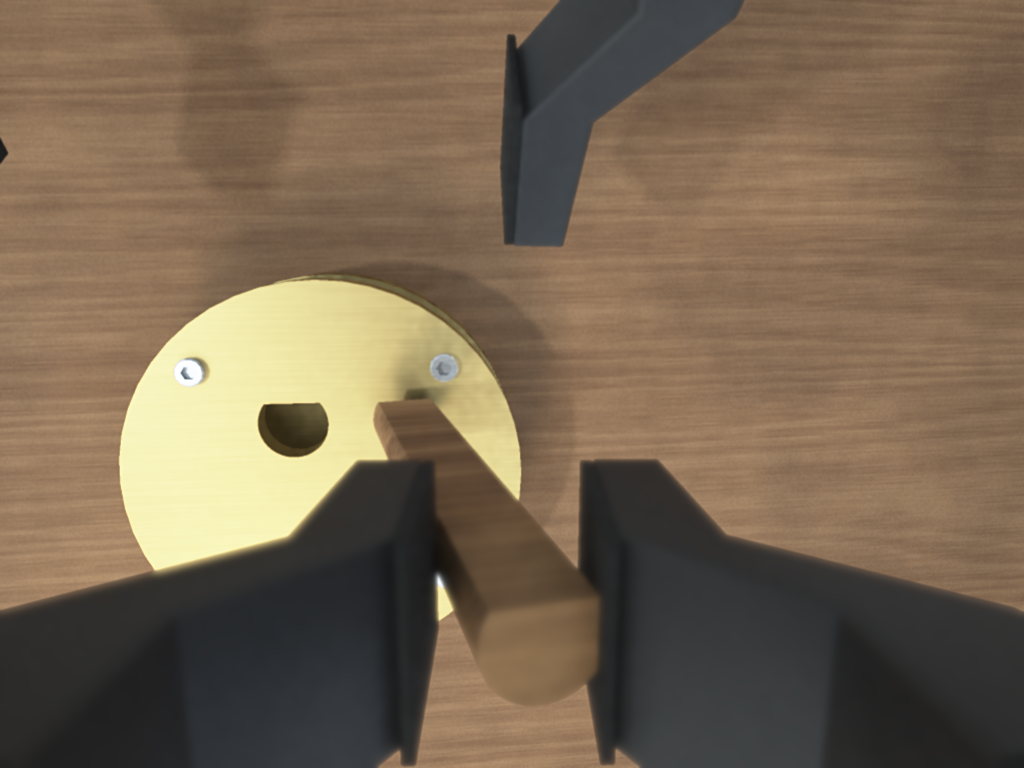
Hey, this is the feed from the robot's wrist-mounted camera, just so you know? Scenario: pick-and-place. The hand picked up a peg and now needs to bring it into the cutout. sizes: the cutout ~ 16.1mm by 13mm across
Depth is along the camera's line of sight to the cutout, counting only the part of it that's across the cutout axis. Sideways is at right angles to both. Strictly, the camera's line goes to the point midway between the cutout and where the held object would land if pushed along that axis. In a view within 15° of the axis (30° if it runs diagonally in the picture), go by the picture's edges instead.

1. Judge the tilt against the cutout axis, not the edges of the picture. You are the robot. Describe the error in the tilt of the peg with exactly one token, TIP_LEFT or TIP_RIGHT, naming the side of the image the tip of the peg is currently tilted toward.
TIP_LEFT
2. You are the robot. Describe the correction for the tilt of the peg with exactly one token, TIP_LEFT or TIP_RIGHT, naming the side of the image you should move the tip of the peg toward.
TIP_RIGHT
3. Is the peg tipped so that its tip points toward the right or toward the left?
Its tip points toward the left.
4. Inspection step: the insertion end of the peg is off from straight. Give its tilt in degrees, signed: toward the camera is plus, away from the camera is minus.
-6°
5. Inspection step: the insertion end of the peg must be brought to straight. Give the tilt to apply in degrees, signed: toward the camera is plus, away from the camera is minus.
6°
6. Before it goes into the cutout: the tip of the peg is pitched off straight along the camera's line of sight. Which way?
Away from the lens
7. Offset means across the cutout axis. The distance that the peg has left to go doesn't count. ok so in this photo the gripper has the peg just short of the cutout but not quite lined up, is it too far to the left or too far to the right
too far to the right
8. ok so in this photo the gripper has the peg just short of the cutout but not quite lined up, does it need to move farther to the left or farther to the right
farther to the left
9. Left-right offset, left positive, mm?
-22 mm
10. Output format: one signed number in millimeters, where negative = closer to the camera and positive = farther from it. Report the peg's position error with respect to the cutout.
-15
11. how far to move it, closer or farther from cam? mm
farther, 15 mm
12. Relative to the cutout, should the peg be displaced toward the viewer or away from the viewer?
Away from the viewer
